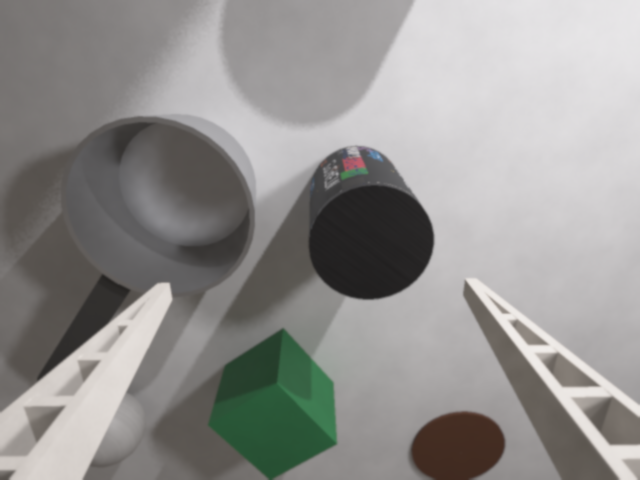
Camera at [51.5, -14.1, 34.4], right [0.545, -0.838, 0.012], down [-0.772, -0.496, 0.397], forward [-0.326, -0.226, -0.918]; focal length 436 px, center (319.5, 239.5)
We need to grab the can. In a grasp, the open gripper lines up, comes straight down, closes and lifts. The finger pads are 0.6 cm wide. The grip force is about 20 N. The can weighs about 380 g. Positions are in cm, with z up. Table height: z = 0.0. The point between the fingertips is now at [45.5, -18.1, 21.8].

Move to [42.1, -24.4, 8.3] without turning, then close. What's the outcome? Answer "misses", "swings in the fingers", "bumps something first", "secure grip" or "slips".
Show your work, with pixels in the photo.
Open fingertips: [295, 272] and [439, 270]
Their height above the table: 8.3 cm
Way in: clear.
The fingers overlap it by 2.7 cm from their tips.
They meet a corner or a slope.
That's too steep for friction to hold.
Answer: slips
